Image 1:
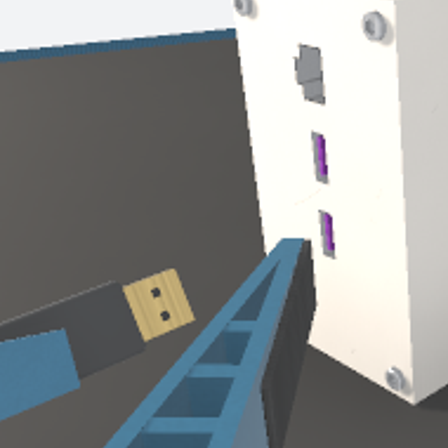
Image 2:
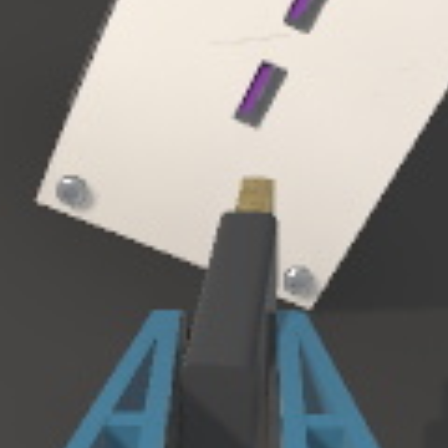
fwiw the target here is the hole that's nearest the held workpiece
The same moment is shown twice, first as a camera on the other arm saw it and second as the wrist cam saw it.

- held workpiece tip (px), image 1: (181, 294)
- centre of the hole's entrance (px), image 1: (327, 234)
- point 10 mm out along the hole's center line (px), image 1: (294, 248)
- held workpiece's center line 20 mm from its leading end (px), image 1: (92, 331)
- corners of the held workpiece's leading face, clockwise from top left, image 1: (168, 269), (175, 268), (195, 320), (188, 320)
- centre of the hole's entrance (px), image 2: (260, 95)
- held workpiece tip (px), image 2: (258, 214)
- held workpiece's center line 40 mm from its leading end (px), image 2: (221, 402)
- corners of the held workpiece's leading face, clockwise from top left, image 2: (242, 176), (275, 177), (274, 251), (242, 249)
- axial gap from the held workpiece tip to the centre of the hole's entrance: 40.6 mm
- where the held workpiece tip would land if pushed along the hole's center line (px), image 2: (261, 94)
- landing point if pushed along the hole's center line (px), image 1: (327, 234)

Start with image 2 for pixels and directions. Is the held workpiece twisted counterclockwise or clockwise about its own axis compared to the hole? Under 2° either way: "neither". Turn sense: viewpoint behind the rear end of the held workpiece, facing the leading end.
counterclockwise

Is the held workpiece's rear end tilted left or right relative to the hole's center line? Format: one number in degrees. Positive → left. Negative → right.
5

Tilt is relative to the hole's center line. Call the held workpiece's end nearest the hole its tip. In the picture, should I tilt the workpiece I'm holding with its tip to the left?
Yes

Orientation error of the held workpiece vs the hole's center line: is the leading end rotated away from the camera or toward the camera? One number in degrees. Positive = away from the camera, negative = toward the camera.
0
